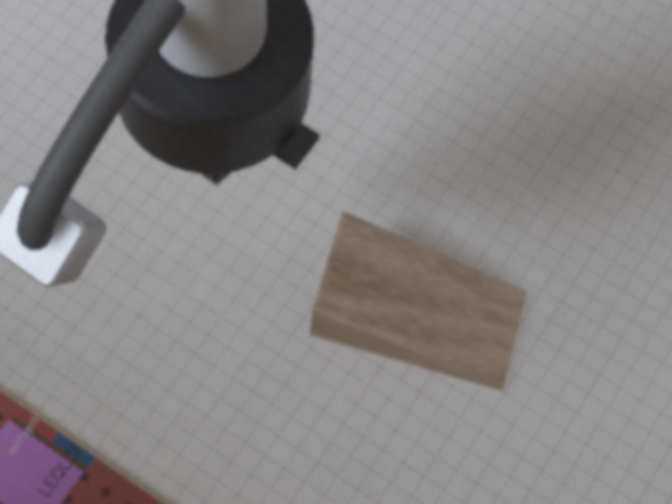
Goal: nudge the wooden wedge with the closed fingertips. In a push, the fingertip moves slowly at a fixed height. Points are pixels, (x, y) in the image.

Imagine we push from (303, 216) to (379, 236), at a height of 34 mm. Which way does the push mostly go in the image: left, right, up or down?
right

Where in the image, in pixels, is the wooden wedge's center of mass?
(393, 297)

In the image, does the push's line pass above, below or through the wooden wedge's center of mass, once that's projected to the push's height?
Above it

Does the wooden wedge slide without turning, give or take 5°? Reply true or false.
false
